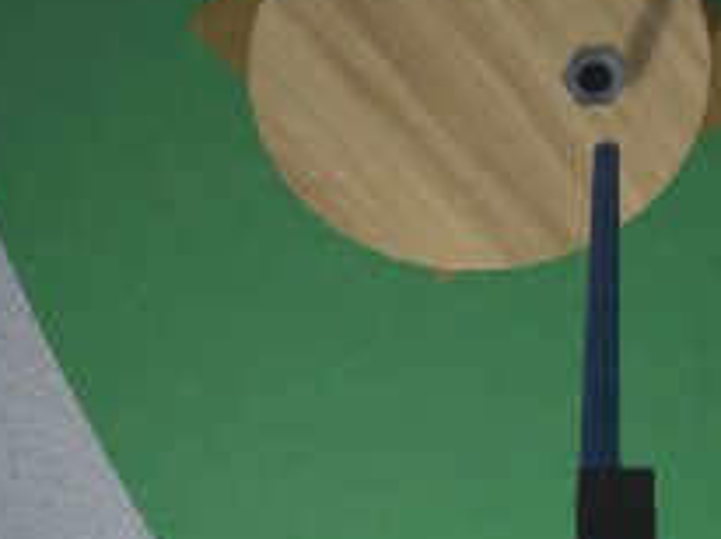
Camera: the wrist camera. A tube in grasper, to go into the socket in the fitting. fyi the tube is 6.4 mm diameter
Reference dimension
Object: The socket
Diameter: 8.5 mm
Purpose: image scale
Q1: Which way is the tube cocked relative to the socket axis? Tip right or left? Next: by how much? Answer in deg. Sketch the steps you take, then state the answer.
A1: Tip at (606, 152)
50 mm back along its center line: (603, 271)
If it were straight, that would be at (624, 267)
The difference has a component of 20.8 px left
At about 5.04 px/mm, that's 20.8 / 5.04 = 4.1 mm
Its rear end leans asin(4.1 / 50) = 5° that way, so its tip points right
=> right, 5°
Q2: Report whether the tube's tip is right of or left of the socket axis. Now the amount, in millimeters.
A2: right, 0.1 mm
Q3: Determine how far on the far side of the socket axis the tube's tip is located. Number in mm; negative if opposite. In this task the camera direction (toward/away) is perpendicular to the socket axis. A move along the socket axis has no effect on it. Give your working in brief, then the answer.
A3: Tip at (606, 152), socket at (595, 78)
Gap along the axis ≈ 10.0 mm
Pushed straight in, it lands at (604, 134)
Its miss has a component of 56.4 px farther from the camera
Scale that way ≈ 3.53 px/mm
Offset = 56.4 / 3.53 = 16.0 mm
=> 16.0
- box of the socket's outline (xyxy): [577, 63, 612, 94]
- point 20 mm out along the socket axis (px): (600, 111)
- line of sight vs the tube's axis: 29°
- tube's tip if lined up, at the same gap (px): (597, 94)
